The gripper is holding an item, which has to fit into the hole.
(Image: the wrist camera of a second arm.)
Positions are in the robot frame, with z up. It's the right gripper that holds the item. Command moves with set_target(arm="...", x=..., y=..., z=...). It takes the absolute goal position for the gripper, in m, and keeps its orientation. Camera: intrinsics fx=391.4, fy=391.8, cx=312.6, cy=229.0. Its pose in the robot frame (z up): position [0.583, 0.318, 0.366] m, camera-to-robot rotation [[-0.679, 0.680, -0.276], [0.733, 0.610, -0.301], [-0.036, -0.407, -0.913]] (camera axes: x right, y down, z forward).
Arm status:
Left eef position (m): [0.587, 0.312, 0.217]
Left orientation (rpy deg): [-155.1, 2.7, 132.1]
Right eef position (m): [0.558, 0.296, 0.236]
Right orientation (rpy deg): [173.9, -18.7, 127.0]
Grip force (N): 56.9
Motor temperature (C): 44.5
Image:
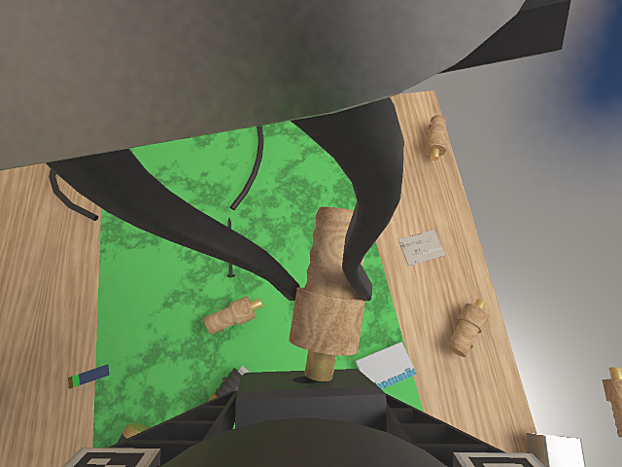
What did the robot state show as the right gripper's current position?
[0.558, 0.296, 0.236]
